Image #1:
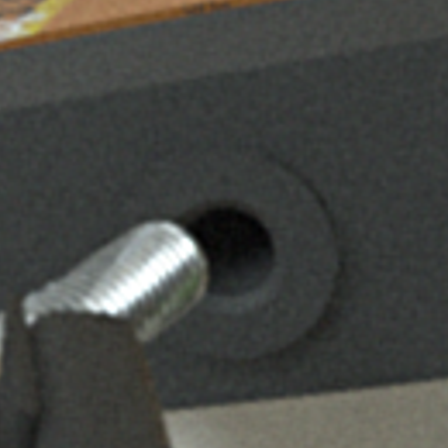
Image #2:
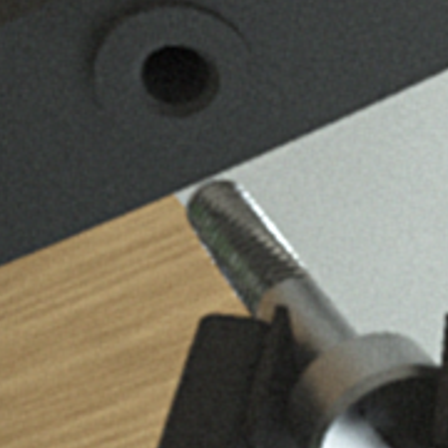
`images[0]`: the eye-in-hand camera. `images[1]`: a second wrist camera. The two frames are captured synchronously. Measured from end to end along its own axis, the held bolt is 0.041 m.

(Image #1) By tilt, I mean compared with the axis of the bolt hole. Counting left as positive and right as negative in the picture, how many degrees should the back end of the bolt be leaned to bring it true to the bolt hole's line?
-17.5°
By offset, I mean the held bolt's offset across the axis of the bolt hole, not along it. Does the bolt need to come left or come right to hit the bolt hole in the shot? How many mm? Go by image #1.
Right, 5 mm
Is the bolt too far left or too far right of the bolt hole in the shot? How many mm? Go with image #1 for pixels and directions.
Left, 5 mm
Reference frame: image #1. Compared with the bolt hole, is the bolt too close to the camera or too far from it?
Too close
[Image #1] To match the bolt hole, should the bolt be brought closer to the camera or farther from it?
Farther
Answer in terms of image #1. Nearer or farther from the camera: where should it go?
farther
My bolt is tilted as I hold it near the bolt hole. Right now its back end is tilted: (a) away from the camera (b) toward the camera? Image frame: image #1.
a
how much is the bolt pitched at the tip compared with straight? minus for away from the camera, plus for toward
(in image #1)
+6.1°
